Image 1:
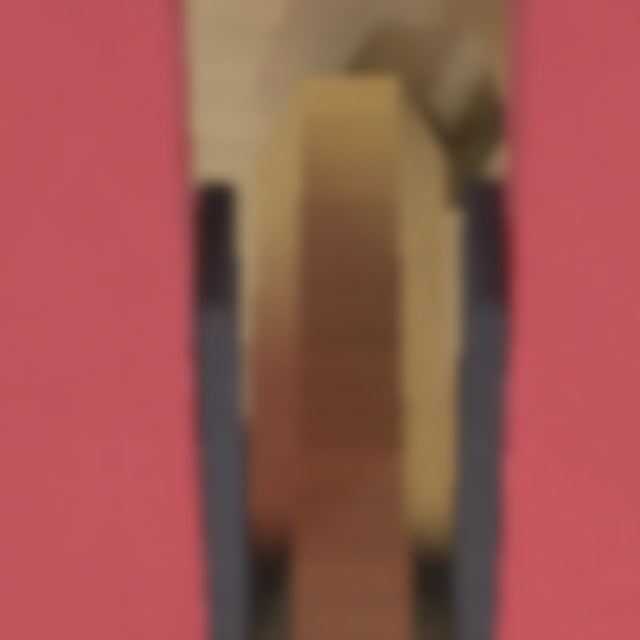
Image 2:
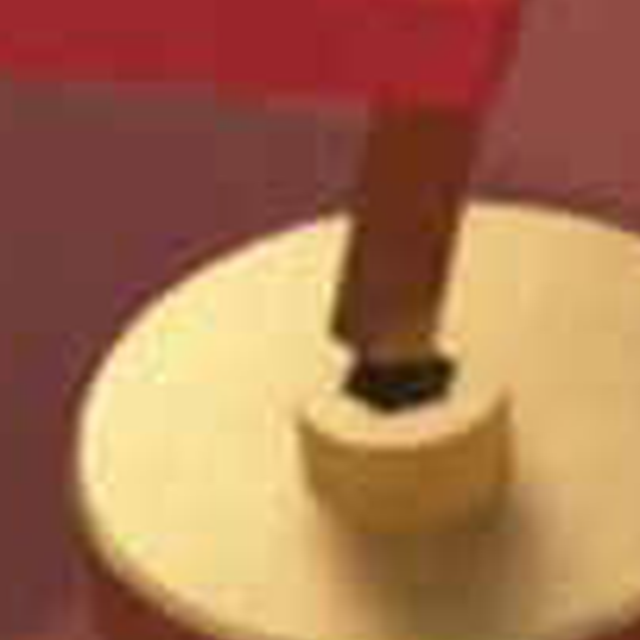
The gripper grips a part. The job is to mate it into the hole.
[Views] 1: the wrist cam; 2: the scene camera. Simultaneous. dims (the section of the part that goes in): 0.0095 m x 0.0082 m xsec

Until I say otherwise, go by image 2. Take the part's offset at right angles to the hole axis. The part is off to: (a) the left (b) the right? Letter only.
a
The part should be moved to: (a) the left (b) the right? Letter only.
b
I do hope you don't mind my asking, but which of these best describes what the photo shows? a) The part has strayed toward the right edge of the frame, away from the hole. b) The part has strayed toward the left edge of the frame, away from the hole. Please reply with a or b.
b
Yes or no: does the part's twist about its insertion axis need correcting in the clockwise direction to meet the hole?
Yes
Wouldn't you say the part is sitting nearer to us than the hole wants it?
Yes
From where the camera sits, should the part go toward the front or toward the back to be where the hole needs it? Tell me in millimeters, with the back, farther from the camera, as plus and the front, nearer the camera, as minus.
+3 mm
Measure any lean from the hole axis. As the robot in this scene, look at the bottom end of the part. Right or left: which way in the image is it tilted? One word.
left
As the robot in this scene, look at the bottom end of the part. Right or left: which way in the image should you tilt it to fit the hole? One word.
right
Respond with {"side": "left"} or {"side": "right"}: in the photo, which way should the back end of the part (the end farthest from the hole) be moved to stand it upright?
{"side": "left"}
